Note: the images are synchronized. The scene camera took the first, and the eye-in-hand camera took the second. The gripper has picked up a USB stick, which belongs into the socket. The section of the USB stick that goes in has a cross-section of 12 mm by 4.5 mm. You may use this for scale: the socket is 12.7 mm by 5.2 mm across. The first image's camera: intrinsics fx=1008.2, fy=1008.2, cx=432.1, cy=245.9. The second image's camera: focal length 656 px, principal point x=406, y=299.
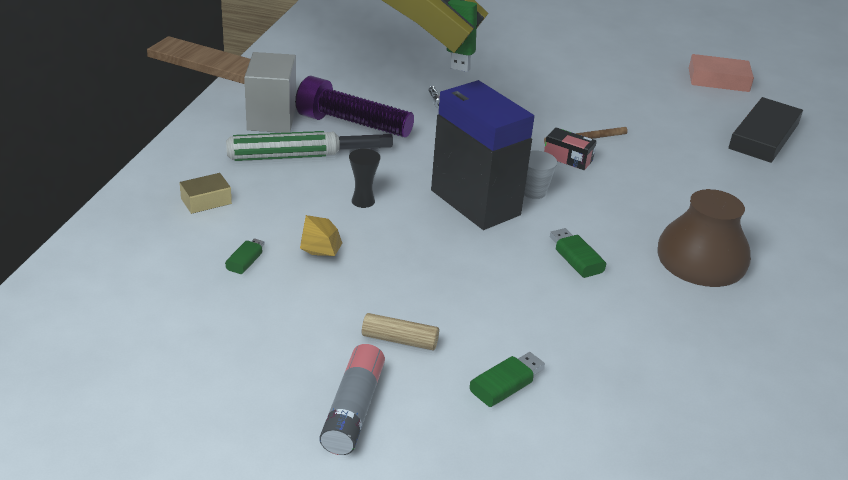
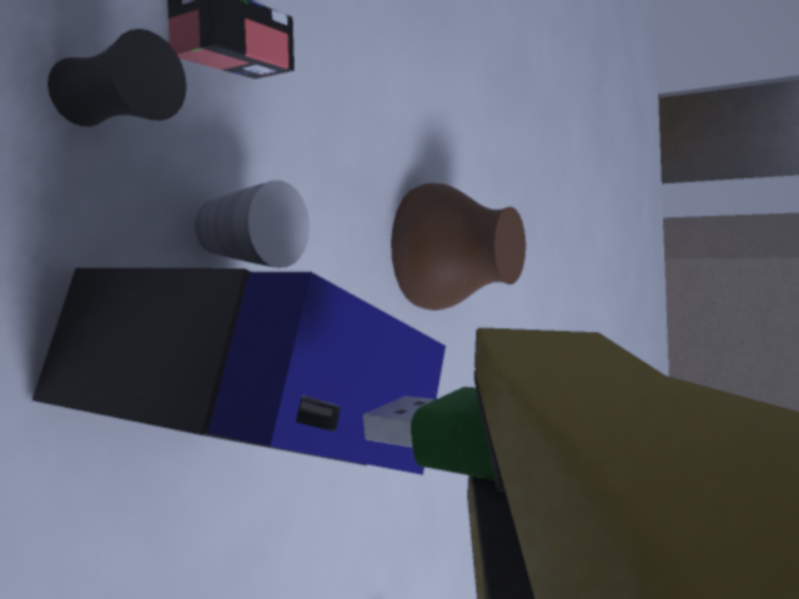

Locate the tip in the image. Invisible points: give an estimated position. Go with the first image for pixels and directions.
x=460, y=69
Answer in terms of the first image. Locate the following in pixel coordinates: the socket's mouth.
x=460, y=95
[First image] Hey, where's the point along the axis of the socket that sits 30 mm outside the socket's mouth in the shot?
x=464, y=53
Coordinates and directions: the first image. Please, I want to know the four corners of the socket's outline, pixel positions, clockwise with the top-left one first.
x=450, y=92, x=457, y=90, x=469, y=99, x=463, y=100
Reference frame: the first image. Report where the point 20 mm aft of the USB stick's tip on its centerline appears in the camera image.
x=461, y=39
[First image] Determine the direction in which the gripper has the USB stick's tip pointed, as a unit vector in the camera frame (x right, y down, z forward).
[-0.01, 0.85, 0.53]
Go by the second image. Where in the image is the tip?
x=385, y=416
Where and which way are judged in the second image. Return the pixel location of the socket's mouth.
x=319, y=414
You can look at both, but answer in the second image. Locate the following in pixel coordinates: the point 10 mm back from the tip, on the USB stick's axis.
x=432, y=423
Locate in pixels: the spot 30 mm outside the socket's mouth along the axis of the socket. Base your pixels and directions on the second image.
x=456, y=435
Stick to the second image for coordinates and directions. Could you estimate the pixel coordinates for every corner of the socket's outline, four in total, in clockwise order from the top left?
x=301, y=394, x=341, y=406, x=335, y=432, x=295, y=422
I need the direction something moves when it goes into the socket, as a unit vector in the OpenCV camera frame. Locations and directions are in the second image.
[-0.84, -0.03, 0.54]
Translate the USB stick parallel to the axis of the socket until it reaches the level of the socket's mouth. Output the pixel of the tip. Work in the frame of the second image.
x=309, y=405
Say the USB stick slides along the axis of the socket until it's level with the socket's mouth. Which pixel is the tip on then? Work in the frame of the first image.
x=458, y=93
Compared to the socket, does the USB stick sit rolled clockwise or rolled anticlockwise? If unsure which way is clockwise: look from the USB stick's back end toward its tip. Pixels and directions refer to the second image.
Anticlockwise
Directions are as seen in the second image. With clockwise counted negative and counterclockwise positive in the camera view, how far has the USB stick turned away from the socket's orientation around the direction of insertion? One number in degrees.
+26°
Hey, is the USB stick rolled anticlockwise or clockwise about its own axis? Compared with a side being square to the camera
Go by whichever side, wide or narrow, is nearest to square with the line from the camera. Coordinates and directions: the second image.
Anticlockwise
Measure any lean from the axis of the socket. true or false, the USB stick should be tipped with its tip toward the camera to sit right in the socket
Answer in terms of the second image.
true
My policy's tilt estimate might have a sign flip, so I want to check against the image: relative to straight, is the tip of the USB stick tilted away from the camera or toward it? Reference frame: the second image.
The tip is tilted away from the camera.
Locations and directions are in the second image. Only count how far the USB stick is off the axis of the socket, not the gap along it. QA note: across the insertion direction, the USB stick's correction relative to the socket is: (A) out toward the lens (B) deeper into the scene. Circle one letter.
B
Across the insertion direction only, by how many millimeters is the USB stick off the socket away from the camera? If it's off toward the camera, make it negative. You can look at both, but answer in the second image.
-3.3 mm
